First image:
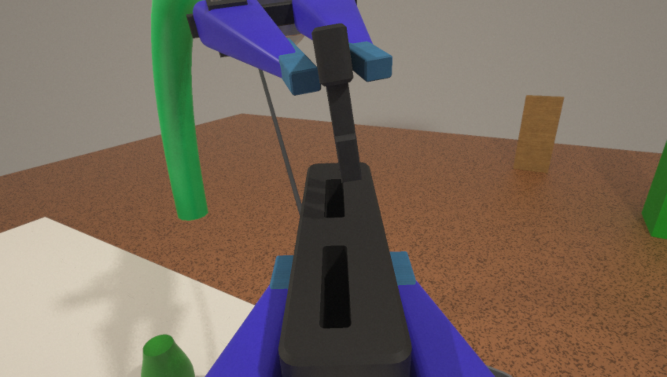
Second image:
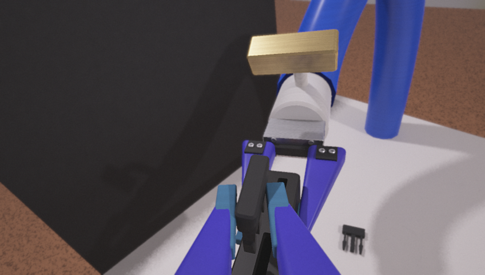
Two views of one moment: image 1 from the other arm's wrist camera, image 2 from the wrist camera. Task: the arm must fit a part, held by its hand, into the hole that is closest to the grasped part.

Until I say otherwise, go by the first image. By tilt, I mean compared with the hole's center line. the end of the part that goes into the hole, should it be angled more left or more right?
left

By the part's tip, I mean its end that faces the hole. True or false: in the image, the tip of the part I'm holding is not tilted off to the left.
True

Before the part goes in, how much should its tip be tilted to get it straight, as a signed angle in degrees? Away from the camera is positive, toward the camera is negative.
+7°

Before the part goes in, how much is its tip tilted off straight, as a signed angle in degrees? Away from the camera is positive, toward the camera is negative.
-7°

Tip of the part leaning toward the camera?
Yes

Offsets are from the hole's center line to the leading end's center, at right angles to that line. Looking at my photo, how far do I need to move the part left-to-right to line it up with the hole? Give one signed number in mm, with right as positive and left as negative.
-5 mm

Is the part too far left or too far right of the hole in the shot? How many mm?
Right, 5 mm

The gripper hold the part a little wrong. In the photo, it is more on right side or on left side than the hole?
Right side

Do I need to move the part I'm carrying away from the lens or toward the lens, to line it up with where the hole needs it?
I need to move it away from the lens.
